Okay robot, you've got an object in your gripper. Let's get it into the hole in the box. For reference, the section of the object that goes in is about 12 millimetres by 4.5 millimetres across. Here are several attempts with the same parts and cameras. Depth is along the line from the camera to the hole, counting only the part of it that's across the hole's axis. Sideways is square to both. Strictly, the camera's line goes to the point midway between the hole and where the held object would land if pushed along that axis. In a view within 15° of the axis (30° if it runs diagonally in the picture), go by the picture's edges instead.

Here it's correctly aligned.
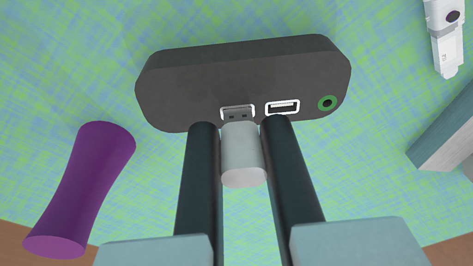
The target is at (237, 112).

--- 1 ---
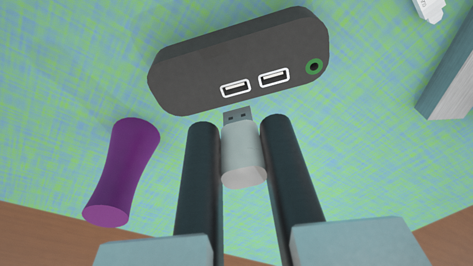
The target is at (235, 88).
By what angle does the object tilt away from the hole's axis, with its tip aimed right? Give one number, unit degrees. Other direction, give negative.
0
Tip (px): (237, 112)
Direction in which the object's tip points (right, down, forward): [-0.05, -0.66, 0.75]

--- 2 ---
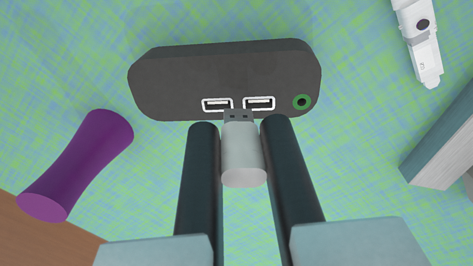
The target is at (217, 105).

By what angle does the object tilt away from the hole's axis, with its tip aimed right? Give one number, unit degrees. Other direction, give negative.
-8
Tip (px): (237, 112)
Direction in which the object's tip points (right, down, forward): [-0.05, -0.67, 0.74]

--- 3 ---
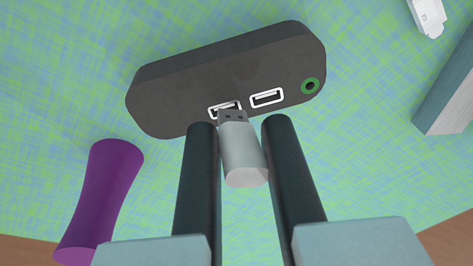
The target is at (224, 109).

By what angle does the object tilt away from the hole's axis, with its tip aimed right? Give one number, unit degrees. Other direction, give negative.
-4
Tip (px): (231, 113)
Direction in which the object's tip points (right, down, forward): [-0.17, -0.66, 0.74]

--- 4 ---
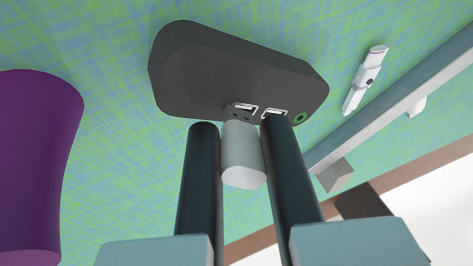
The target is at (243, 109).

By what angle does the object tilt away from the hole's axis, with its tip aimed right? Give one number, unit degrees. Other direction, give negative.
13
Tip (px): (237, 112)
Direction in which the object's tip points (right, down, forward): [-0.05, -0.67, 0.74]

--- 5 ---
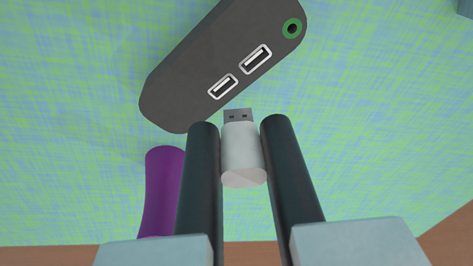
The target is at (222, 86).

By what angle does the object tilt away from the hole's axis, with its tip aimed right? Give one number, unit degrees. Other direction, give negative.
3
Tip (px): (237, 112)
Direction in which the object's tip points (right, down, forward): [-0.05, -0.67, 0.74]

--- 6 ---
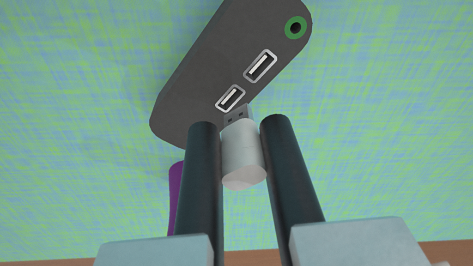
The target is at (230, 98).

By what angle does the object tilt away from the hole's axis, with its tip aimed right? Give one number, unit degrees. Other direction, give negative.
0
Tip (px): (237, 112)
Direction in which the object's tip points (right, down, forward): [-0.05, -0.67, 0.74]

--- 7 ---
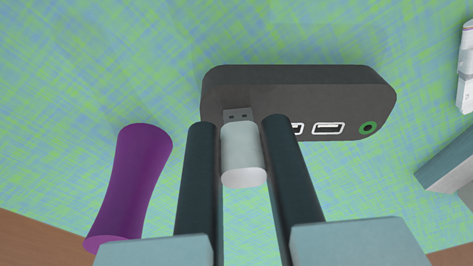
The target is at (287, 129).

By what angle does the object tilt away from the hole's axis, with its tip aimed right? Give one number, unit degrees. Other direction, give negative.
0
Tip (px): (237, 112)
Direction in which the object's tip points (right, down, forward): [-0.05, -0.67, 0.74]
